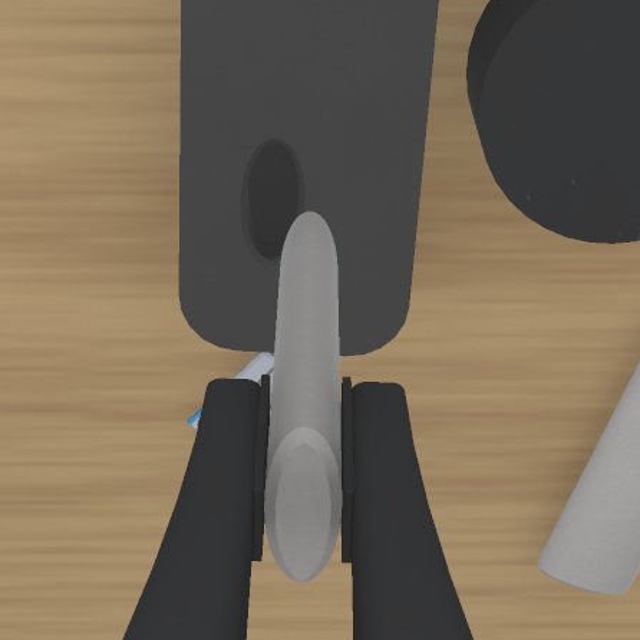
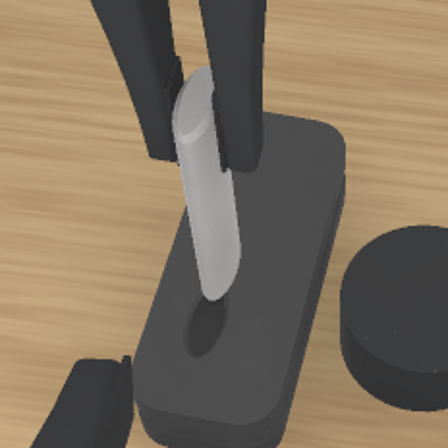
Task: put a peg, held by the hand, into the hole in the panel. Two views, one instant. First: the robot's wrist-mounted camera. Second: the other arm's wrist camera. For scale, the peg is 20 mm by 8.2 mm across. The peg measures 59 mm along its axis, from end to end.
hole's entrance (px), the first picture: (272, 204)
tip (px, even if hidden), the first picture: (308, 272)
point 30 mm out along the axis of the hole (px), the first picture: (265, 287)
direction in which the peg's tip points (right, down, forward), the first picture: [-0.01, -0.48, 0.88]
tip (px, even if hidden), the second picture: (221, 267)
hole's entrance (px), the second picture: (206, 320)
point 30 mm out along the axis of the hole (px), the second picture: (194, 254)
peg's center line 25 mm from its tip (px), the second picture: (211, 204)
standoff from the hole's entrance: 26 mm
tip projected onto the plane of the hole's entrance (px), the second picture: (229, 323)
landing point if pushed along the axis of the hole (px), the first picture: (310, 203)

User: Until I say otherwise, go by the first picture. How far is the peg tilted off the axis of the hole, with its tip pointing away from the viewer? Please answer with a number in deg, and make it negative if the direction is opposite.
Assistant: 0

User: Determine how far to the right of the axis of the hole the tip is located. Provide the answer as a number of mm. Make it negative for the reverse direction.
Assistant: +6

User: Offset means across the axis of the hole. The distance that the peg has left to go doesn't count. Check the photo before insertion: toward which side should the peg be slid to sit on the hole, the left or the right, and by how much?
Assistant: The left, 6 mm
